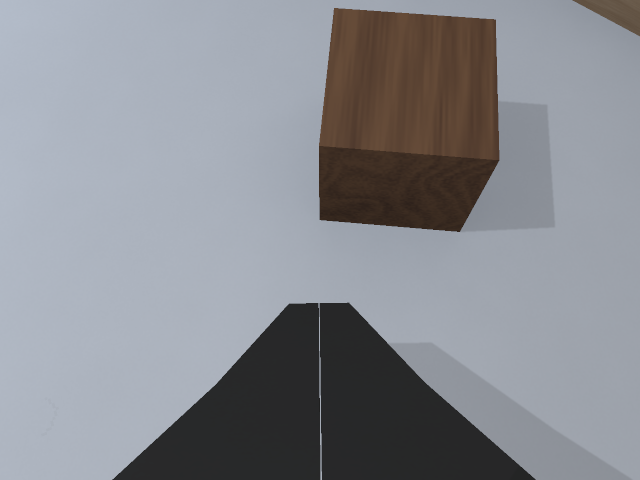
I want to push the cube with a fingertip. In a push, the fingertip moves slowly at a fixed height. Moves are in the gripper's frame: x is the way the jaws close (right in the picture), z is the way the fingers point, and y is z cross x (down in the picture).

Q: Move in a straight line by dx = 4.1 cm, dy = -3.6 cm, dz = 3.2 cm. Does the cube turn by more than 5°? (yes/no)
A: yes

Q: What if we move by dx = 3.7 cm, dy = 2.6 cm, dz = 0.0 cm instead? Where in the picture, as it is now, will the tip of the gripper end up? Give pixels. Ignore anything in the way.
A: [475, 415]

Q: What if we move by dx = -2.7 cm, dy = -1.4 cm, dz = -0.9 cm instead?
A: [185, 279]

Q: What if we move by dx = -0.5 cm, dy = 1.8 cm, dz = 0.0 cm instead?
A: [299, 388]

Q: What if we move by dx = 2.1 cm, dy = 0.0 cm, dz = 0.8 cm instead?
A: [406, 303]
